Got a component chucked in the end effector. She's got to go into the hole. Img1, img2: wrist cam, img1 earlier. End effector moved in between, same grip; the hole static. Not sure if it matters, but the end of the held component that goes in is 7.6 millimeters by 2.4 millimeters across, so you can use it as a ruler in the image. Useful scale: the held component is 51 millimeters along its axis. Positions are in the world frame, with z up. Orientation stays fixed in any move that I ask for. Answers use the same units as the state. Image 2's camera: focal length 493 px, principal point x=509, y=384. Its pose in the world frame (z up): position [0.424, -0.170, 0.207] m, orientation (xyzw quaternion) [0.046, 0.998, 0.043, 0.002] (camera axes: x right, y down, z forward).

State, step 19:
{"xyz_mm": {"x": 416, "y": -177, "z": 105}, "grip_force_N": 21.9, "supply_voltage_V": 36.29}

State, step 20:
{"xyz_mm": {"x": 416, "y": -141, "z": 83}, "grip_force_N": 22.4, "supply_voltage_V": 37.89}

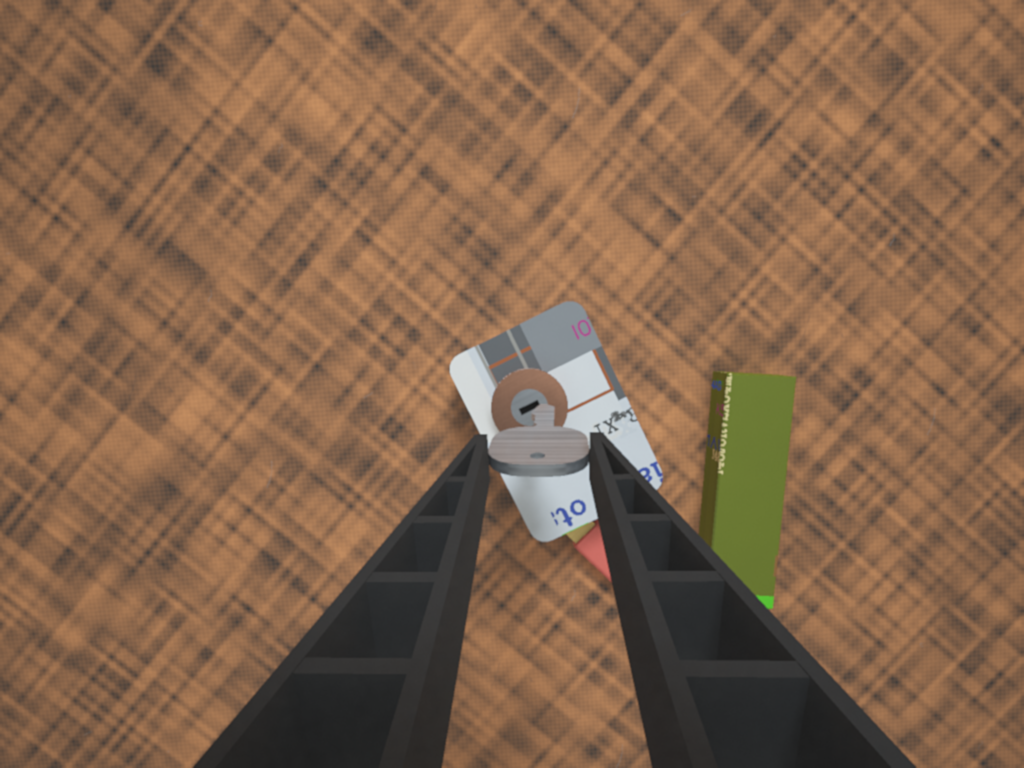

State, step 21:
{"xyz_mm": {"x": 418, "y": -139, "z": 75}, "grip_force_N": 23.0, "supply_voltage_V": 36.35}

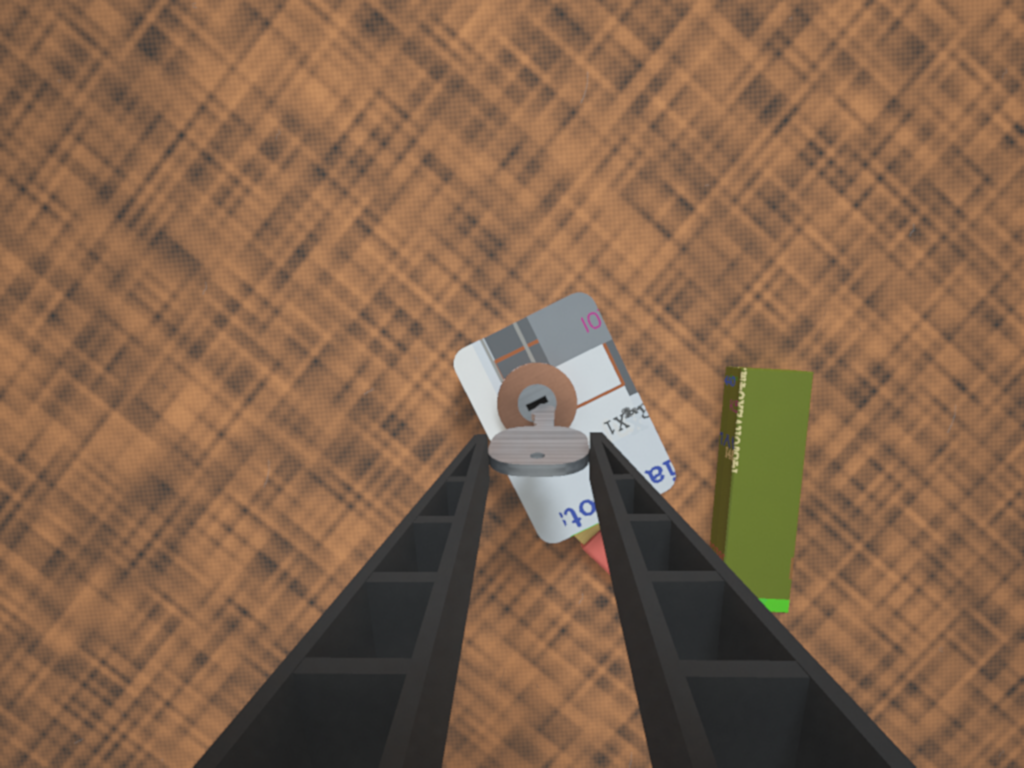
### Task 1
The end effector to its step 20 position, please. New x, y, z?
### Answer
{"x": 416, "y": -141, "z": 83}
